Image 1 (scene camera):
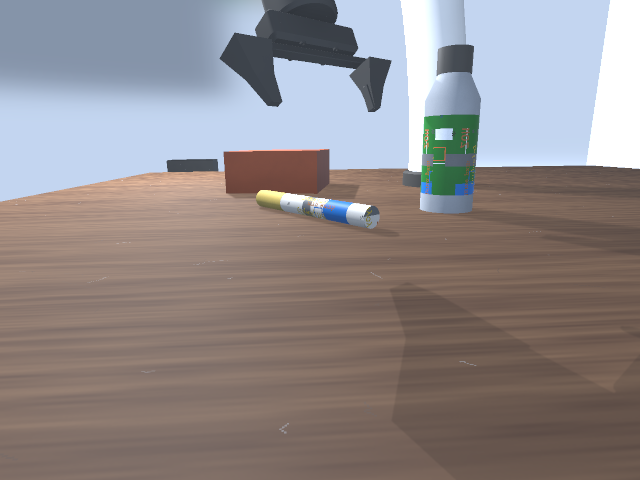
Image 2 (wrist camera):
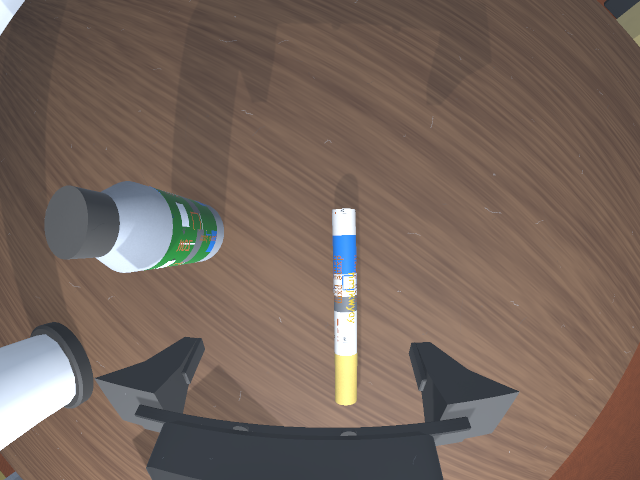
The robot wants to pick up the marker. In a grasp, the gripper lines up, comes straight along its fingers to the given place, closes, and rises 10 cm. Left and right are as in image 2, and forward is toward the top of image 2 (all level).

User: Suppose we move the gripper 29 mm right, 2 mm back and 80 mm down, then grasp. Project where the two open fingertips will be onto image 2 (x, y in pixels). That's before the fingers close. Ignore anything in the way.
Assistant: [286, 312] and [419, 311]

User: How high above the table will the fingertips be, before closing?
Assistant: 6 mm

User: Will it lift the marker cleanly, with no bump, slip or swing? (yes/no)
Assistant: yes

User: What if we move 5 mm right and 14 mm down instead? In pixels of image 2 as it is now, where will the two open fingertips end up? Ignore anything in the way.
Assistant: [223, 335] and [412, 338]
